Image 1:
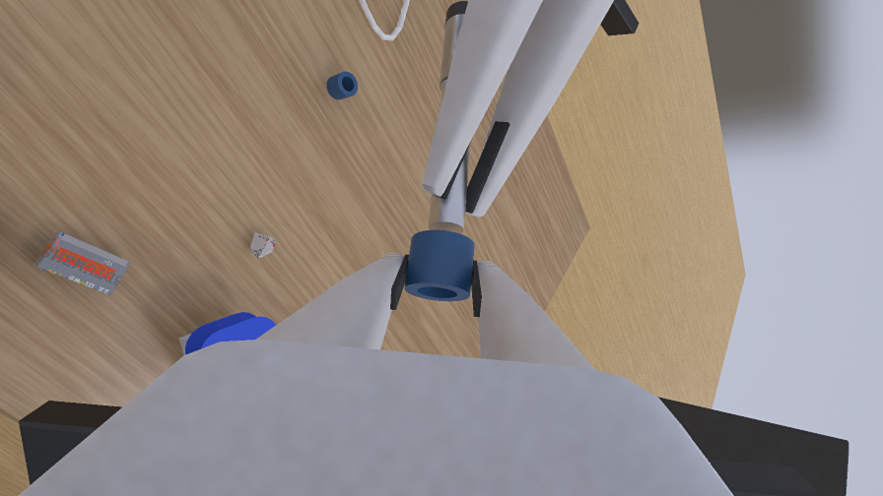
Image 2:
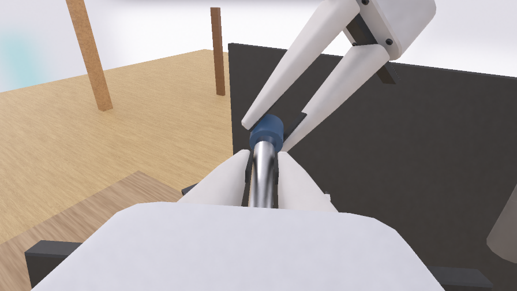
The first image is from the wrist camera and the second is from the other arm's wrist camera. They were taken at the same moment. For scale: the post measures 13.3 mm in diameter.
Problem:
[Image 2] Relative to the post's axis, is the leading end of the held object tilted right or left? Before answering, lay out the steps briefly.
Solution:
Leading end at [266, 143]
10 mm back along its center line: [267, 134]
If it were straight, that would be at [266, 134]
The difference has a component of 0.4 px right
At about 1.42 px/mm, that's 0.4 / 1.42 = 0.3 mm
Its back end leans asin(0.3 / 10) = 2° that way, so its leading end points left
Final answer: left
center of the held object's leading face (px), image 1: [442, 242]
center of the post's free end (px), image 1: [445, 228]
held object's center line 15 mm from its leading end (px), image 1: [438, 281]
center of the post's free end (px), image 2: [264, 148]
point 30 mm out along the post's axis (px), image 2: [266, 122]
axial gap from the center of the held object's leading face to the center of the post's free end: 5.5 mm
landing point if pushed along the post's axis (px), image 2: [265, 149]
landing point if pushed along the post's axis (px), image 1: [444, 227]
